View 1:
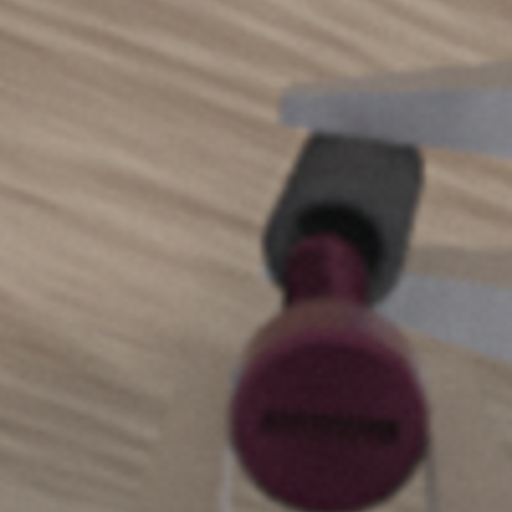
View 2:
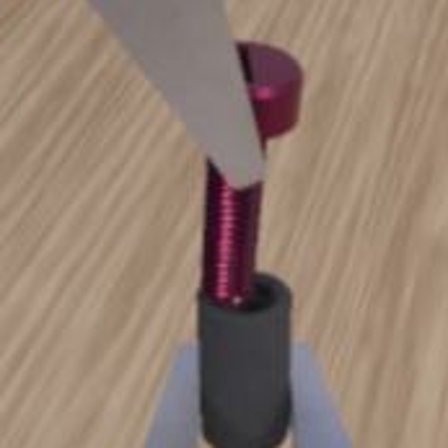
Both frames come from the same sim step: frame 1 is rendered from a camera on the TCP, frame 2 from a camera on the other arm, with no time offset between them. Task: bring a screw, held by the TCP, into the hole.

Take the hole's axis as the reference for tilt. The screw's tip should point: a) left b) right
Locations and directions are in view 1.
b
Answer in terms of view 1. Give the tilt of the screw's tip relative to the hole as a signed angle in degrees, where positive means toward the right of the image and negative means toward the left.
-7°
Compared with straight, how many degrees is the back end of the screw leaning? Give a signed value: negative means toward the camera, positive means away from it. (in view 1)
-5°
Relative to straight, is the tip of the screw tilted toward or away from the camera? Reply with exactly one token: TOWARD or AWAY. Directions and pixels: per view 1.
AWAY
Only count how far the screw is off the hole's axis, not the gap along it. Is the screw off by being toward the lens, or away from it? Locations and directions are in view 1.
Away from the lens, 2.5 mm.
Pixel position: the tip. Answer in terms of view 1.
(323, 276)
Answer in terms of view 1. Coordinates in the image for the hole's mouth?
(332, 250)
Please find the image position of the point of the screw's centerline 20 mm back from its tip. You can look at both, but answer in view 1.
(326, 354)
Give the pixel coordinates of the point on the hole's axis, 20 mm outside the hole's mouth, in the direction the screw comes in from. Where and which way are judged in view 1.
(302, 335)
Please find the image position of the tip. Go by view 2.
(226, 286)
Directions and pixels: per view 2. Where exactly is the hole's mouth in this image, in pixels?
(244, 292)
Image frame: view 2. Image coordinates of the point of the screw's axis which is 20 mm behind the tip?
(235, 168)
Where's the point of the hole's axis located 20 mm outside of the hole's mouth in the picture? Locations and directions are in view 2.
(243, 164)
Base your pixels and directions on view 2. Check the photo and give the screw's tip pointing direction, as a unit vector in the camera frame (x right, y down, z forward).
[-0.06, 0.83, 0.55]
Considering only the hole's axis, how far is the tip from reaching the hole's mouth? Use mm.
0.7 mm
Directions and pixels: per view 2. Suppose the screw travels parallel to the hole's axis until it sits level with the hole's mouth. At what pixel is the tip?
(226, 291)
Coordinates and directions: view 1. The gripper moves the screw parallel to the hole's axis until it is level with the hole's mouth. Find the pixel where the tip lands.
(324, 273)
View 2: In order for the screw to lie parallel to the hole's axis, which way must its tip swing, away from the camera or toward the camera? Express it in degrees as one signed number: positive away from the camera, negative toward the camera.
-8
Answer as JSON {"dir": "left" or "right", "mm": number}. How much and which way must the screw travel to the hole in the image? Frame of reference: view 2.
{"dir": "right", "mm": 2.4}
